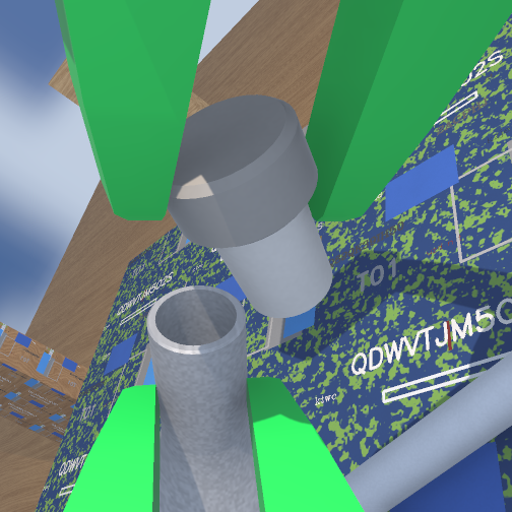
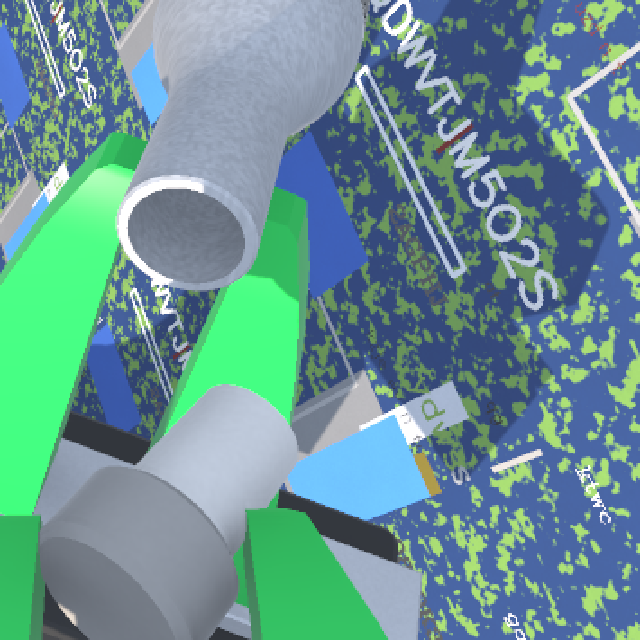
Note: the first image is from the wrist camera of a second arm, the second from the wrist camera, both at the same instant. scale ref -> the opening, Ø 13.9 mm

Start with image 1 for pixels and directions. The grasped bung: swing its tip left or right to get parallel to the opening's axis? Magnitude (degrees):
20.2 degrees left
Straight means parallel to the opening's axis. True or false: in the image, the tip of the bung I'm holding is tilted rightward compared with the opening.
True
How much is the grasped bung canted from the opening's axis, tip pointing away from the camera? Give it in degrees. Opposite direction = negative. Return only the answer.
7.5
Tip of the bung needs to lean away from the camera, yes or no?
No
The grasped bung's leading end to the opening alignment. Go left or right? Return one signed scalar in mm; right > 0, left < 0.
-15
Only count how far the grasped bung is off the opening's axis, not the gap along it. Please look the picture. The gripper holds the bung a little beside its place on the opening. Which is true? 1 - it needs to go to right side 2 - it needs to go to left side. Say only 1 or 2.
2
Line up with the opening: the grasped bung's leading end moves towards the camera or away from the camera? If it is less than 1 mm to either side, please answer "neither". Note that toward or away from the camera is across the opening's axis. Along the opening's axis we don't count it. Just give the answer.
Away
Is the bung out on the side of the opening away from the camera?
No
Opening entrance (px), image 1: [195, 315]
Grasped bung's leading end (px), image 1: [289, 282]
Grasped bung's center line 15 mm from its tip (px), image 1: [251, 206]
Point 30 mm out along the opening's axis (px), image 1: [182, 158]
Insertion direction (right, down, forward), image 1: [0.06, 0.85, 0.52]
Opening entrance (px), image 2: [185, 237]
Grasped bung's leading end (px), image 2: [248, 430]
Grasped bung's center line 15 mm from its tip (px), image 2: [172, 524]
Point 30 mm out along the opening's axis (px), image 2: [117, 433]
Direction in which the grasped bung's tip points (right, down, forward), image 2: [0.59, -0.48, 0.65]
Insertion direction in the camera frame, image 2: [0.26, -0.57, 0.78]
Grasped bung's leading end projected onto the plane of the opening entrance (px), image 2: [268, 339]
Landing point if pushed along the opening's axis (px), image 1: [287, 356]
